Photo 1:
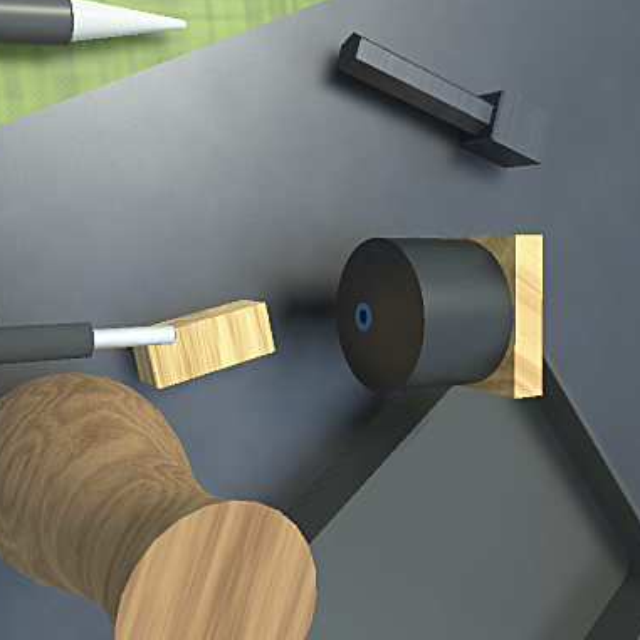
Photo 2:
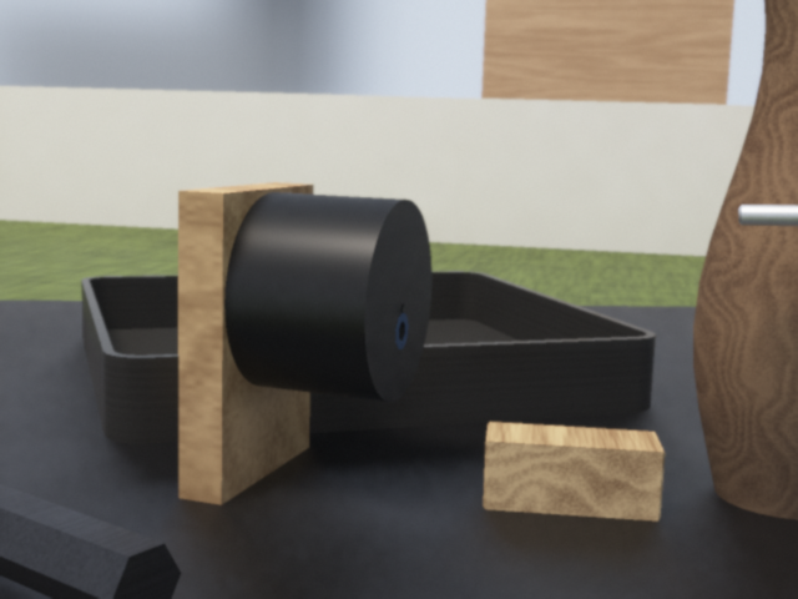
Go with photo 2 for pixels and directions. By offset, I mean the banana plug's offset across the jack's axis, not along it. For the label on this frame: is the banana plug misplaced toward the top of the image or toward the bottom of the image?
Top
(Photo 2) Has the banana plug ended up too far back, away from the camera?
No
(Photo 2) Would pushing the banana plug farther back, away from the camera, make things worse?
No
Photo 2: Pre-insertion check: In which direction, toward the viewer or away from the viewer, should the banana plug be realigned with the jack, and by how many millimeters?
Away from the viewer, 5.0 mm
